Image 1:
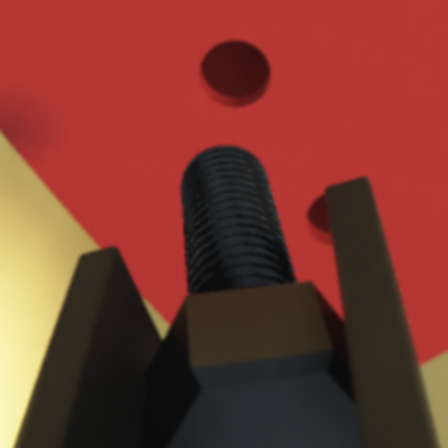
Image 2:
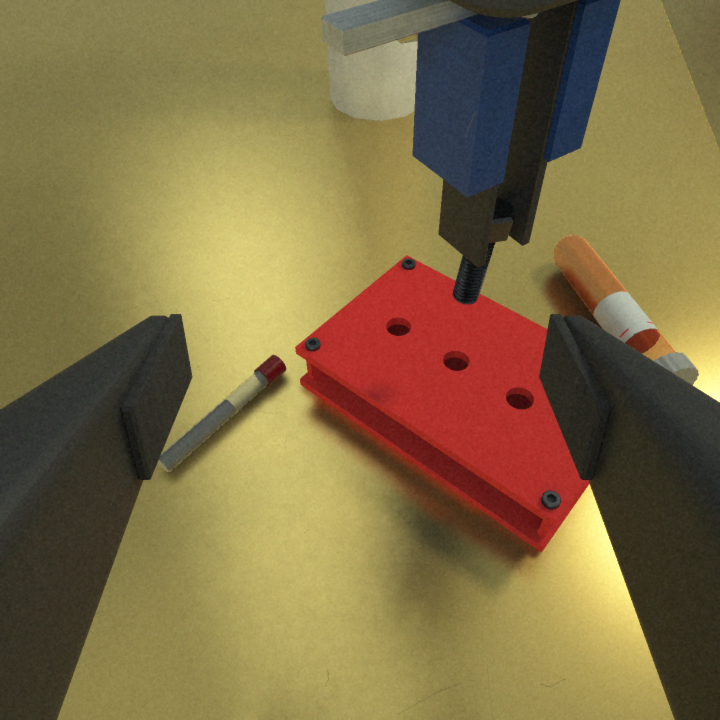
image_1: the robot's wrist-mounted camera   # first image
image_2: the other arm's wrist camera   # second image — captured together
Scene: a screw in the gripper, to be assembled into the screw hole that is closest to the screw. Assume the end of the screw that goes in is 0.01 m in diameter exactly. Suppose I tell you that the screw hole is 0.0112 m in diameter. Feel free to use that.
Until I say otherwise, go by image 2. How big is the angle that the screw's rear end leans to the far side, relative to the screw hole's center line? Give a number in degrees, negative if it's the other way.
3
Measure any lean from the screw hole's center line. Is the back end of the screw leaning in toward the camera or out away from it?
away
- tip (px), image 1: [224, 182]
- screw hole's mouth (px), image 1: [235, 74]
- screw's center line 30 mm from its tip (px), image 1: [254, 358]
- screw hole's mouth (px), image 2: [456, 360]
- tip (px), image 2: [465, 296]
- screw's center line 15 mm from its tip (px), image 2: [473, 265]
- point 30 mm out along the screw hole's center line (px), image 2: [463, 310]
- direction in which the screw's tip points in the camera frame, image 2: [-0.10, 0.67, 0.74]
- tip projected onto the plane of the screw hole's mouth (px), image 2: [455, 360]
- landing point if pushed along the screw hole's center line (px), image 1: [234, 72]
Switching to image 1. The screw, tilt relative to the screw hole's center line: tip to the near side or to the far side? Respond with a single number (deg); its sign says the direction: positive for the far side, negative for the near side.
1
